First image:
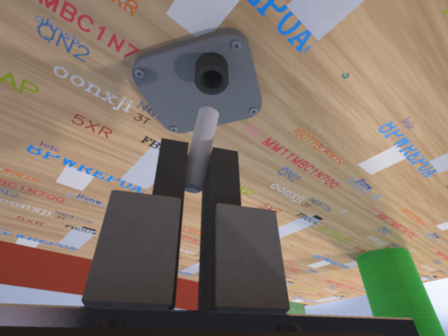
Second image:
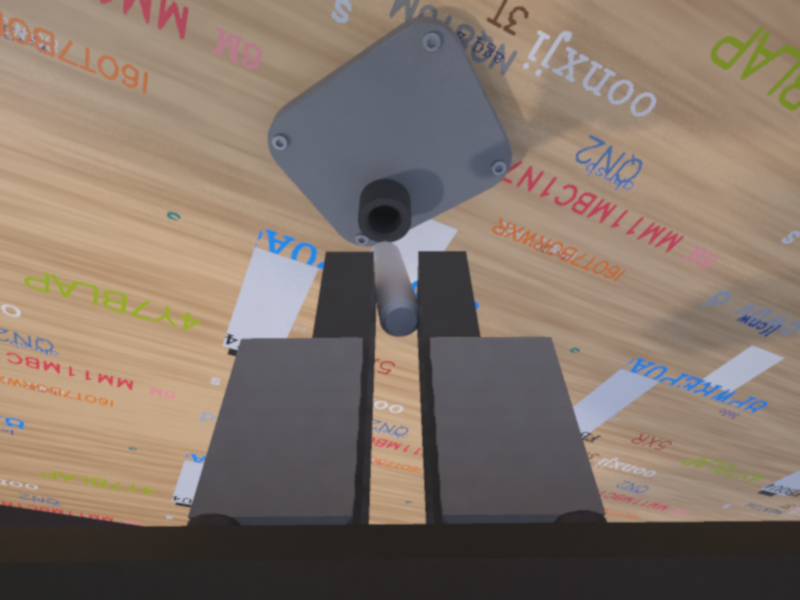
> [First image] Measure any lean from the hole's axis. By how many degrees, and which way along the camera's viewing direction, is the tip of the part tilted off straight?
16° toward the camera
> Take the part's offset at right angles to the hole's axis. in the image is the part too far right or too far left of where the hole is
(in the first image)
too far left
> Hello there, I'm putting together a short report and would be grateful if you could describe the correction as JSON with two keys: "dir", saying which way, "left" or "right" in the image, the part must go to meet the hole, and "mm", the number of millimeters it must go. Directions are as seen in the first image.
{"dir": "right", "mm": 0.6}
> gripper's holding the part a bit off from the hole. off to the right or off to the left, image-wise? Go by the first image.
to the left
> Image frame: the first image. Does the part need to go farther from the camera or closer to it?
Closer to the camera, by 1.8 mm.
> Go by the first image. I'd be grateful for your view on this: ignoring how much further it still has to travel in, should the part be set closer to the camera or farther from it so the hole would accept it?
closer
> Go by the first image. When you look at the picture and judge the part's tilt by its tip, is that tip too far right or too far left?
The tip is too far right.
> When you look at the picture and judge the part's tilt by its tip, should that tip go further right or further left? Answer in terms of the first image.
The tip should go further left.
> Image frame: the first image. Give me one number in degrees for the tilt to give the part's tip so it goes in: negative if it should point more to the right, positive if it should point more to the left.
+10°
